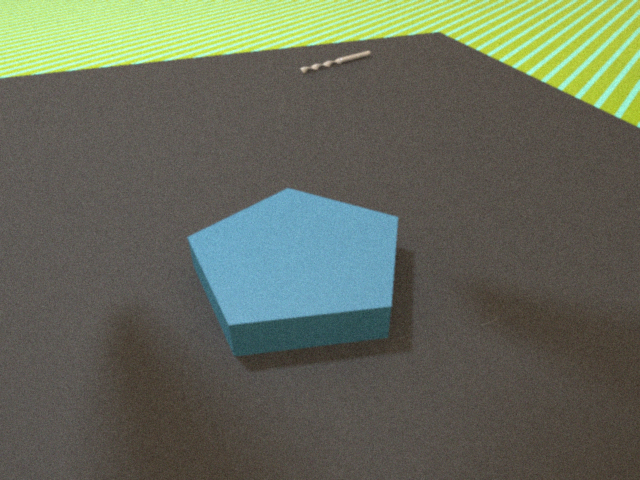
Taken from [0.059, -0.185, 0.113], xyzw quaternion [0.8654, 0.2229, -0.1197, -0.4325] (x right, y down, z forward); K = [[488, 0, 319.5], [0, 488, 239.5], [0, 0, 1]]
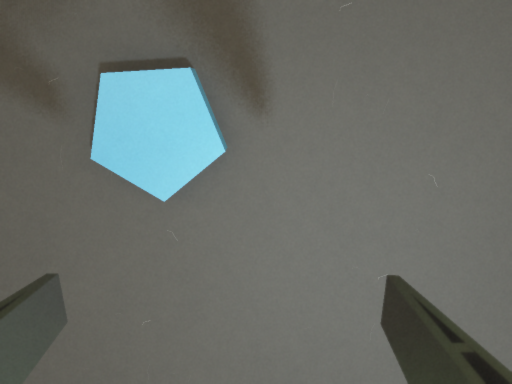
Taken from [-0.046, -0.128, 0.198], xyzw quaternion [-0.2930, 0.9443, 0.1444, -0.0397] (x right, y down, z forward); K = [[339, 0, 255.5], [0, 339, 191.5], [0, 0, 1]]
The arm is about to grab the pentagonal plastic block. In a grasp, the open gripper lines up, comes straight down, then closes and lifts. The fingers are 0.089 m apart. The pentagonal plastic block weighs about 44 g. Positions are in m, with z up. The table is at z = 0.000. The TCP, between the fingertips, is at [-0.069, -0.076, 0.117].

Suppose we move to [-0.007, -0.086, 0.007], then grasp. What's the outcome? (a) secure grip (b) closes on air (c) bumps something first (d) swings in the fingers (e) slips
a

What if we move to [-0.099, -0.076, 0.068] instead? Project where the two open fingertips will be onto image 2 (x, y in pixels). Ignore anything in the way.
[190, 265] and [397, 266]

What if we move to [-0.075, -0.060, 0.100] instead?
[86, 309] and [346, 311]
